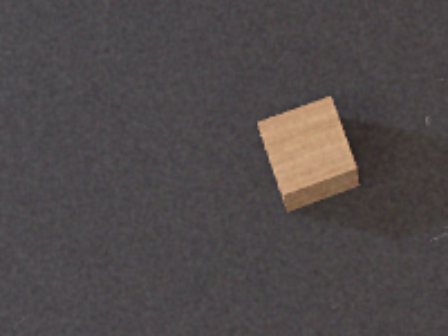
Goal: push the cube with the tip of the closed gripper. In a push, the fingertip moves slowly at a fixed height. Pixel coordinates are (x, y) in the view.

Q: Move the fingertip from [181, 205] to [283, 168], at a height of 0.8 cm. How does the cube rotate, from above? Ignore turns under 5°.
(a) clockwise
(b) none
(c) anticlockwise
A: b
